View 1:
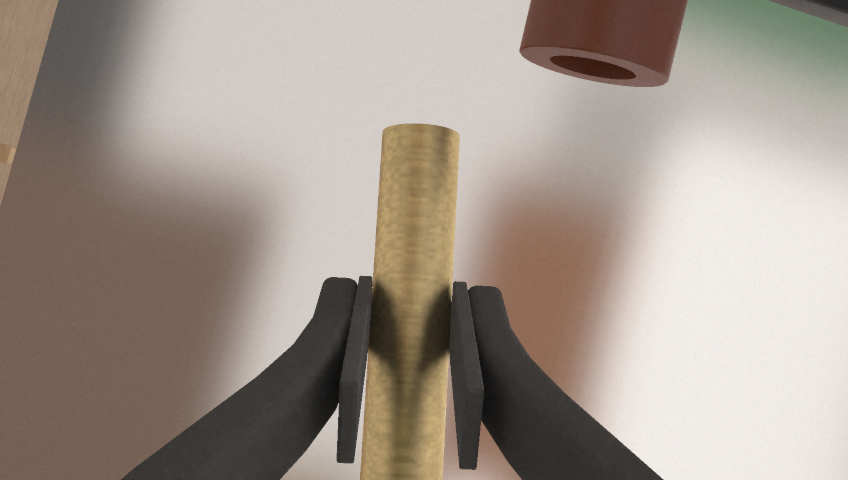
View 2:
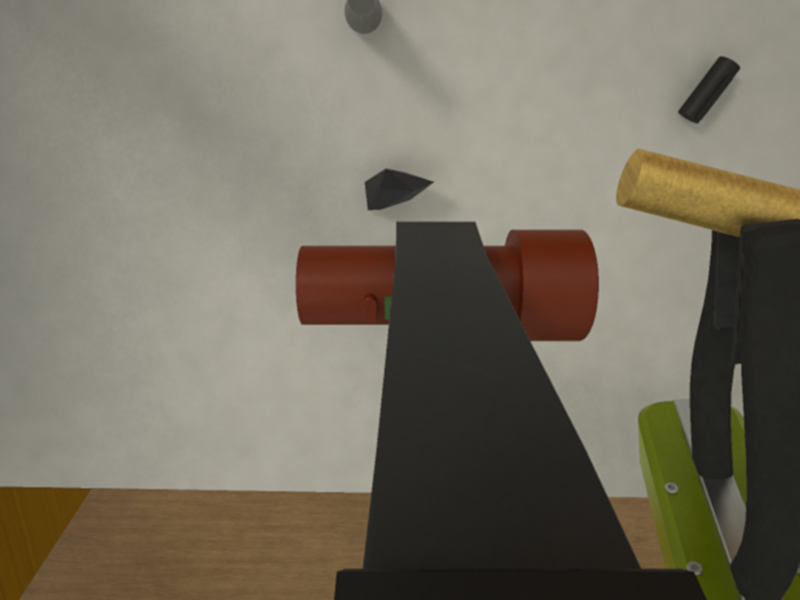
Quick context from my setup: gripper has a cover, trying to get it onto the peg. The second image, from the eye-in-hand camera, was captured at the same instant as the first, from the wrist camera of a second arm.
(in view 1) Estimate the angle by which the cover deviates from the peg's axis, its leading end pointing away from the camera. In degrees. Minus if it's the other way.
10

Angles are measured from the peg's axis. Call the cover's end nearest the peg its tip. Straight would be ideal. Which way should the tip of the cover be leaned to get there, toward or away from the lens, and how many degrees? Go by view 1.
Toward the lens, 10°

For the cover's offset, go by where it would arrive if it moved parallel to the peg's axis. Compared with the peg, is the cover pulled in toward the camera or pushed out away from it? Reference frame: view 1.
Pulled in

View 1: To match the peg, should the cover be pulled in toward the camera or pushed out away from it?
Pushed out

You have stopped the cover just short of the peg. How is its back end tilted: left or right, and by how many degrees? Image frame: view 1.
Right, 11°

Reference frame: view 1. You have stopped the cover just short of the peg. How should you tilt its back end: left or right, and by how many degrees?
Left, 11°
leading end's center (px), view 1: [592, 67]
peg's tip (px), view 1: [421, 134]
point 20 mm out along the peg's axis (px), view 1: [427, 33]
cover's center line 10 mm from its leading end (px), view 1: [605, 10]
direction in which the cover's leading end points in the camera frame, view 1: [-0.23, 0.97, 0.04]
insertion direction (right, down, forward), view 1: [-0.05, 0.99, -0.15]
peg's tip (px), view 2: [628, 177]
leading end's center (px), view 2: [579, 285]
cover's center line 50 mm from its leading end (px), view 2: [363, 285]
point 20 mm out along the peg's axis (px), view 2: [552, 158]
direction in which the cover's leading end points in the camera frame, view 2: [1.00, 0.00, 0.00]
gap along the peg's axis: 8.6 mm
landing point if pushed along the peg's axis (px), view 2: [616, 294]
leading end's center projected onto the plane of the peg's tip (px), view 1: [590, 116]

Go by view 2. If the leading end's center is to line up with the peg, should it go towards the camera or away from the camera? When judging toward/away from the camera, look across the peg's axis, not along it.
away
